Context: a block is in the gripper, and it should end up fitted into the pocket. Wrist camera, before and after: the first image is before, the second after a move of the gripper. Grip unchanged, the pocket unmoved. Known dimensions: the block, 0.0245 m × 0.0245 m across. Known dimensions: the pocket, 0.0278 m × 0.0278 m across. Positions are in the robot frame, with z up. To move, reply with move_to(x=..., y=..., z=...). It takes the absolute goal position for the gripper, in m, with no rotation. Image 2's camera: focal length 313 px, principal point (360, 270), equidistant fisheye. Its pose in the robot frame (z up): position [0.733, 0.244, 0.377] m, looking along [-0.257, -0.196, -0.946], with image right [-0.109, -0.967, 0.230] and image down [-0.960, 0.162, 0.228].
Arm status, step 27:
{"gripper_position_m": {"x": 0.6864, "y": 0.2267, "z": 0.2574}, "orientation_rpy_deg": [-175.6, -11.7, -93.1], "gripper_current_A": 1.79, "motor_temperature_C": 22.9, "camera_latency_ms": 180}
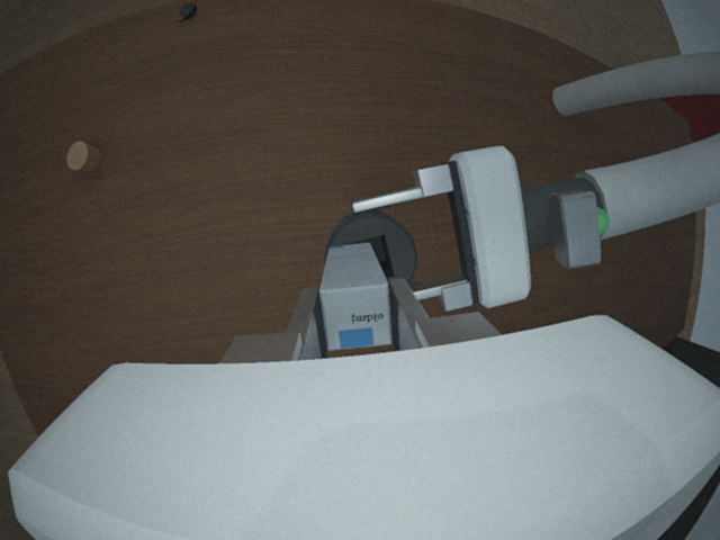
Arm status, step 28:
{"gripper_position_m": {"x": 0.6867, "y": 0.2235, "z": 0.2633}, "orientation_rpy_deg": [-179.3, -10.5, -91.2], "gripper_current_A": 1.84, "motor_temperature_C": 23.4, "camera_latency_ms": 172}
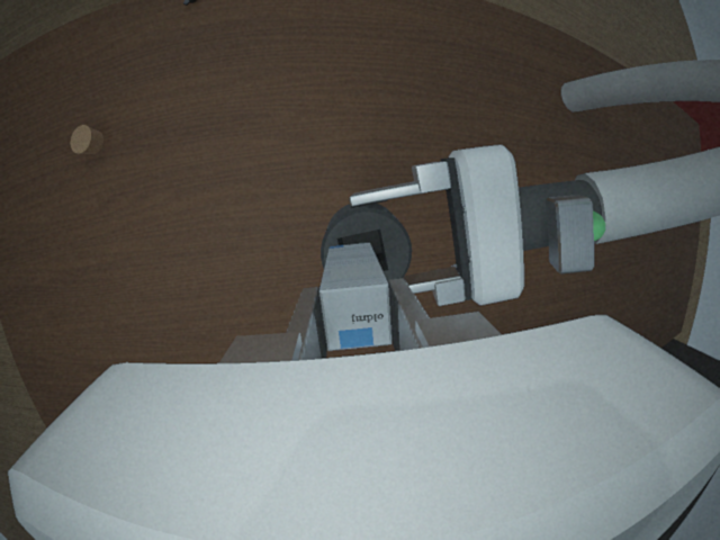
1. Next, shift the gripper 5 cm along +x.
move_to(x=0.7367, y=0.2235, z=0.2633)
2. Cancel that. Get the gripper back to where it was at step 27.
move_to(x=0.6864, y=0.2267, z=0.2574)
